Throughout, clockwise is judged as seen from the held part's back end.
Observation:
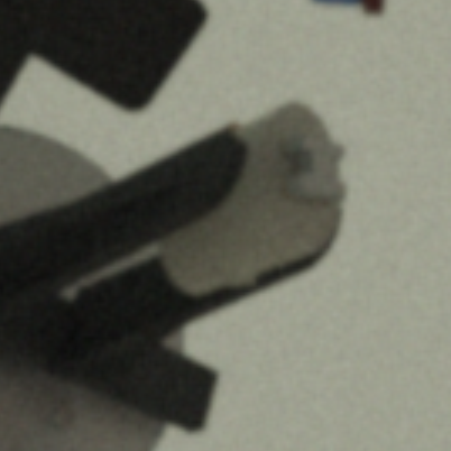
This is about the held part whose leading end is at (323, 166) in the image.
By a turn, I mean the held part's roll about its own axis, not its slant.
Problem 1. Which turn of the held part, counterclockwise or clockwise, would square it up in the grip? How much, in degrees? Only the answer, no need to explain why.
Counterclockwise, 19.1°
